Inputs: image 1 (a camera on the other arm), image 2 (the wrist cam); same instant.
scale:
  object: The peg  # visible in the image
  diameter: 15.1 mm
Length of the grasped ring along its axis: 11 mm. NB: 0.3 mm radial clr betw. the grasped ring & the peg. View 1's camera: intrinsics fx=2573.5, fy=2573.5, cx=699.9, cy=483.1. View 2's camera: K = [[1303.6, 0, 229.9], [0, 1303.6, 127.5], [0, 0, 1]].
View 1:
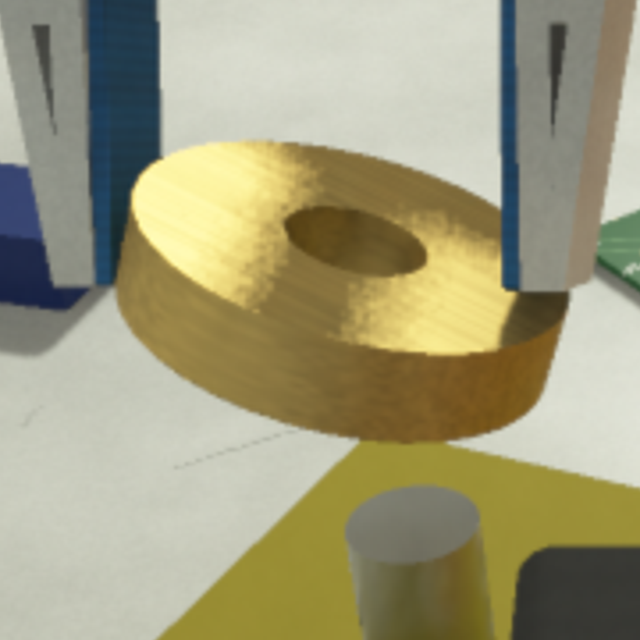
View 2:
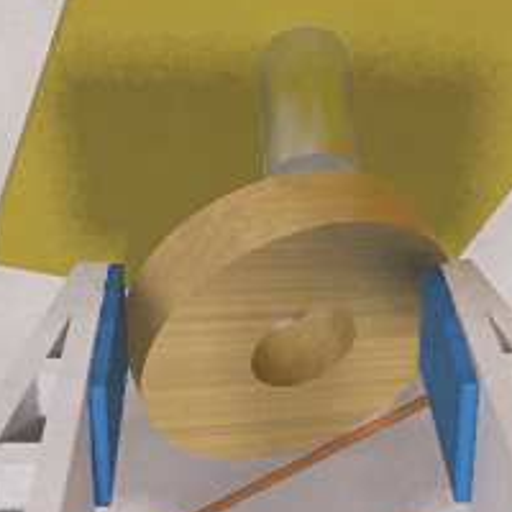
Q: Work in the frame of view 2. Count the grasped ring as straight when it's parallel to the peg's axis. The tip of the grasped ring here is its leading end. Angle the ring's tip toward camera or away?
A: toward
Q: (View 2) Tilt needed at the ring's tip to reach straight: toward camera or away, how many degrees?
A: Toward, 6.6°
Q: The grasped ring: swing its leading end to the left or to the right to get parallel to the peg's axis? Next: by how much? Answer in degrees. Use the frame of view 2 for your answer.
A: 19.2° right
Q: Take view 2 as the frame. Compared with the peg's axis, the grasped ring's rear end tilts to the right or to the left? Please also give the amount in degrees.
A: 19.2° right
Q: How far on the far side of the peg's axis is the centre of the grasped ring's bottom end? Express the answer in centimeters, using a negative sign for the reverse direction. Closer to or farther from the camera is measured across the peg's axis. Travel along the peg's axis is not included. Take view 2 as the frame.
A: -0.4
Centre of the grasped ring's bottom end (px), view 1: (334, 329)
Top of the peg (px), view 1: (412, 523)
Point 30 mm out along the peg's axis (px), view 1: (378, 289)
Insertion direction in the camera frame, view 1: [0.06, 0.82, 0.56]
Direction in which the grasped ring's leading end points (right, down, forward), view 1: [-0.28, 0.84, 0.46]
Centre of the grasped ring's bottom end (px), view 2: (276, 293)
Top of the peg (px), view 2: (312, 184)
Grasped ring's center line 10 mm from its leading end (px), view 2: (301, 344)
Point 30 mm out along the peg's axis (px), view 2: (323, 348)
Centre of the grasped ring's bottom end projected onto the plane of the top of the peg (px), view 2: (271, 171)
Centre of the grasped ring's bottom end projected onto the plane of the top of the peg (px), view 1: (362, 504)
